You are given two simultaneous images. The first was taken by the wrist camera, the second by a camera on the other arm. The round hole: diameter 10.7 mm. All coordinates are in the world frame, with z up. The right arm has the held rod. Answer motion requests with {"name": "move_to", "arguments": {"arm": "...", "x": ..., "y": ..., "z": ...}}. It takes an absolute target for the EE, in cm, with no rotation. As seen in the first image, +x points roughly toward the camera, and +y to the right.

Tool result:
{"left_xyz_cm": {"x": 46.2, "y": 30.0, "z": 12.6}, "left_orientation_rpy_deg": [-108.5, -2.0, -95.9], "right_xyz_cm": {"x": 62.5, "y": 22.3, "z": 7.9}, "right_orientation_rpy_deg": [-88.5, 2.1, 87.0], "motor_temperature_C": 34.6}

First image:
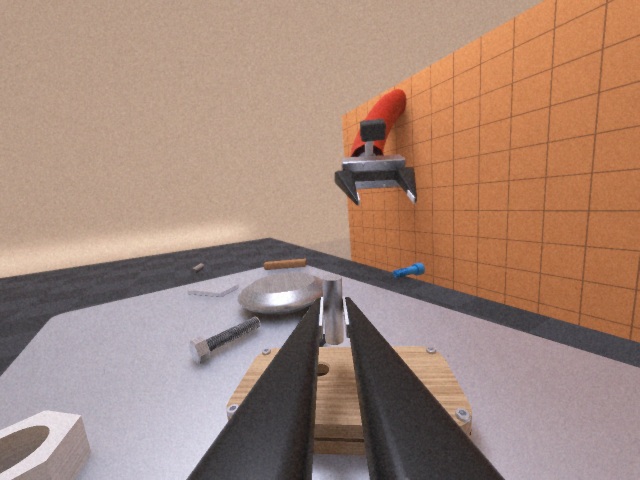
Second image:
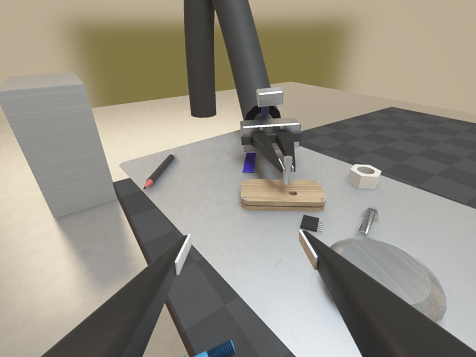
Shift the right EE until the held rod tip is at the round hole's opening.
{"name": "move_to", "arguments": {"arm": "right", "x": 62.5, "y": 21.3, "z": 6.2}}

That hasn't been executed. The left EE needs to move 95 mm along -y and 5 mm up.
{"name": "move_to", "arguments": {"arm": "left", "x": 46.2, "y": 20.5, "z": 13.1}}
